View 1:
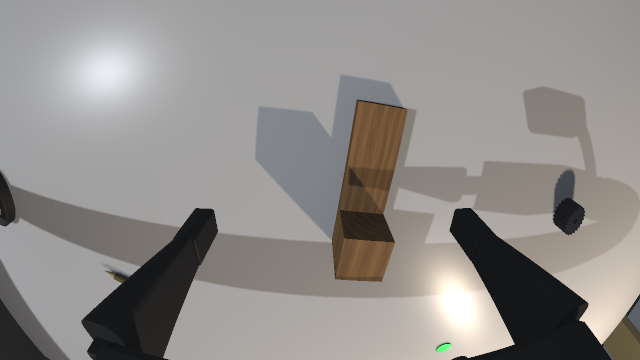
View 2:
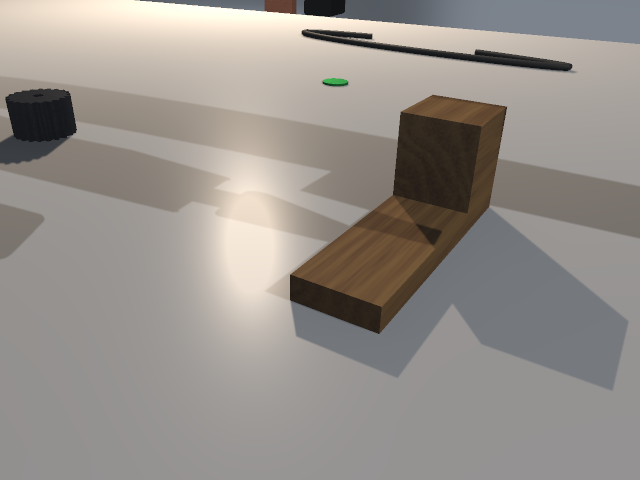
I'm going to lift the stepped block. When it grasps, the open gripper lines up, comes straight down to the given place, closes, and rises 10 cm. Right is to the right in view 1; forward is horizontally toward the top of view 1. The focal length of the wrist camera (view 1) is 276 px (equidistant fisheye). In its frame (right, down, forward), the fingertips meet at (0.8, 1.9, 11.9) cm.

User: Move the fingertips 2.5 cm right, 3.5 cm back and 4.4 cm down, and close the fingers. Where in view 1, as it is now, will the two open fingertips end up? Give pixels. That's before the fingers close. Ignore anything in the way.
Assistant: (284, 232) and (445, 229)

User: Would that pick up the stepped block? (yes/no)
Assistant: no

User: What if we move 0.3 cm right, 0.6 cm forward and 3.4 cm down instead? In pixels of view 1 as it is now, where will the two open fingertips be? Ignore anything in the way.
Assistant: (239, 180) and (433, 181)

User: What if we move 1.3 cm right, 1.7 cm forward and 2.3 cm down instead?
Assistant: (250, 167) and (459, 169)

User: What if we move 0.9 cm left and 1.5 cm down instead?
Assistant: (209, 204) and (424, 205)

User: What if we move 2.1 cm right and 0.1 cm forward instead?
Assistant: (261, 219) and (487, 215)

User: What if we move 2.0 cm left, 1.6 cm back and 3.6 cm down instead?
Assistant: (208, 212) and (390, 214)

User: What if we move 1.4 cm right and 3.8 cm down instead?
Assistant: (260, 186) and (444, 186)

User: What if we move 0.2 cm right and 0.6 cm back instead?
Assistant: (222, 232) and (452, 230)

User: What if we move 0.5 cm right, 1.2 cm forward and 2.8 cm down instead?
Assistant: (239, 173) and (443, 174)
